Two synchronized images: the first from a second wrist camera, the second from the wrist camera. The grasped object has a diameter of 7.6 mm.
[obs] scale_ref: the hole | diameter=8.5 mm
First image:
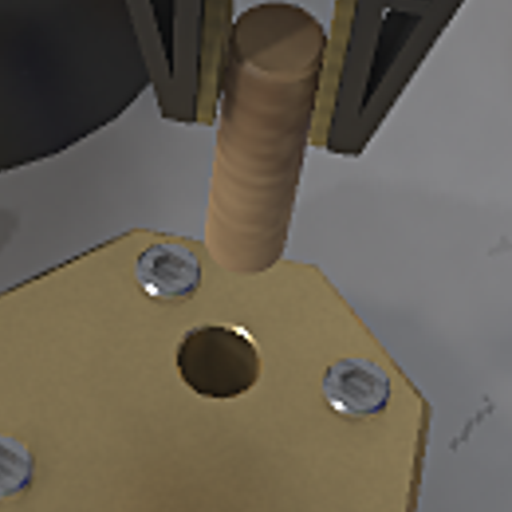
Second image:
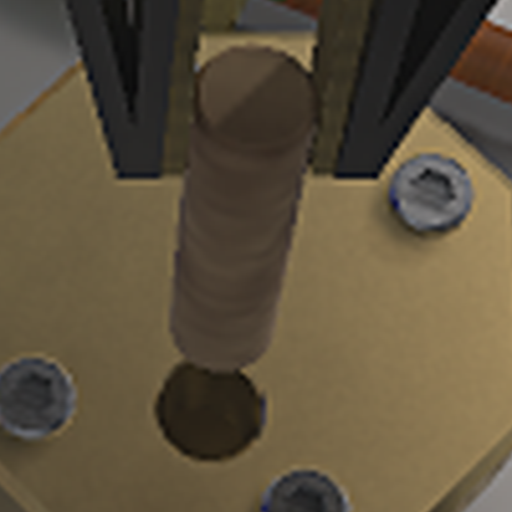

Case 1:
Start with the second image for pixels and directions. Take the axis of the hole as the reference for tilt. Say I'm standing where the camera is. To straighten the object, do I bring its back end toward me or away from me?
Toward

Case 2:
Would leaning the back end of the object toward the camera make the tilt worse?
No

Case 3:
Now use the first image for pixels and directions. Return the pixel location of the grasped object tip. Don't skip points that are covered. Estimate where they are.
(244, 240)

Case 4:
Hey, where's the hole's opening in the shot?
(218, 360)

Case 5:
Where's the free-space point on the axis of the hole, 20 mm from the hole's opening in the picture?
(236, 249)

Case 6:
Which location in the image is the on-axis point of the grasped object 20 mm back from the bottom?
(263, 126)

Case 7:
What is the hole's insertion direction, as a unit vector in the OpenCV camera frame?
[-0.03, 0.60, 0.80]

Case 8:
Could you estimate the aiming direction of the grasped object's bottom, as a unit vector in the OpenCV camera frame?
[-0.02, 0.50, 0.87]

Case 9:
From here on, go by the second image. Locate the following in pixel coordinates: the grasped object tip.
(221, 325)

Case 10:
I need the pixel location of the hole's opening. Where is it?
(209, 408)

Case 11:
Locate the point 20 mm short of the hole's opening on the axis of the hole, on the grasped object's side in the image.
(228, 335)

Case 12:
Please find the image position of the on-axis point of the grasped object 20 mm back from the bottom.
(240, 196)

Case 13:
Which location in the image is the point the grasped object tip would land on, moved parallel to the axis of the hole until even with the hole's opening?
(201, 407)

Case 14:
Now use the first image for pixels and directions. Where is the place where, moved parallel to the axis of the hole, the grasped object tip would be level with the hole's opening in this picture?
(224, 362)
